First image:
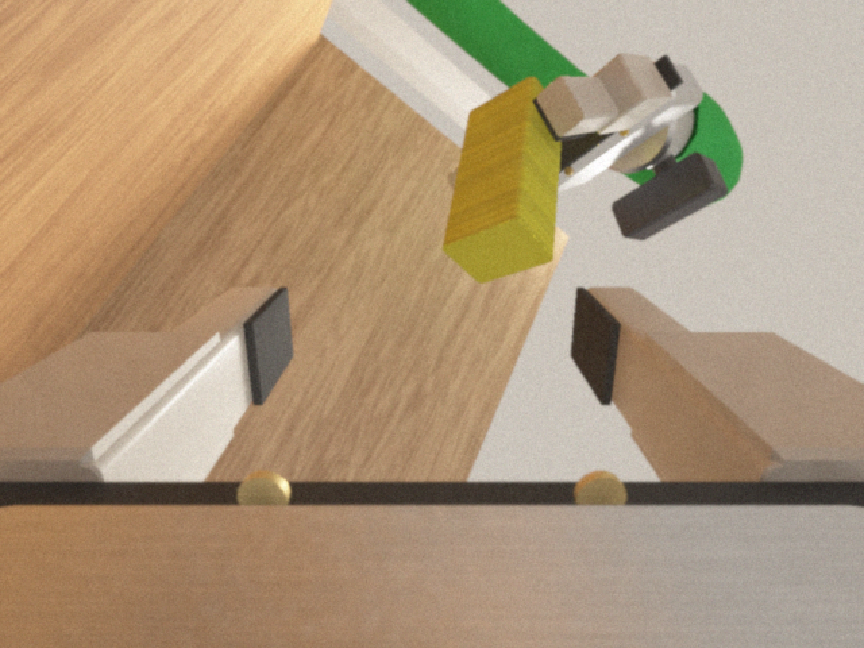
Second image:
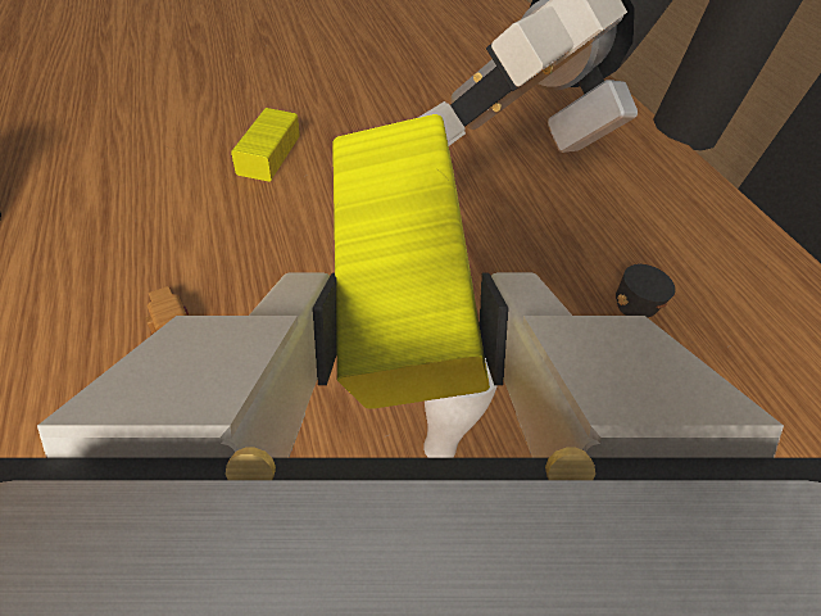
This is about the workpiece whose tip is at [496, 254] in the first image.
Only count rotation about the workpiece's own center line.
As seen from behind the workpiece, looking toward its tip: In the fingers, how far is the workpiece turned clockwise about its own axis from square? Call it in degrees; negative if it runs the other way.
-12
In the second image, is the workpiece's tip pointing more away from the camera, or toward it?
away
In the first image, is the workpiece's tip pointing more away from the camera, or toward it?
toward
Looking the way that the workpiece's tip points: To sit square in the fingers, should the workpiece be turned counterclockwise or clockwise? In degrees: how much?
clockwise, 12 degrees
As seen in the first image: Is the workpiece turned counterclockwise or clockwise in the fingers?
clockwise
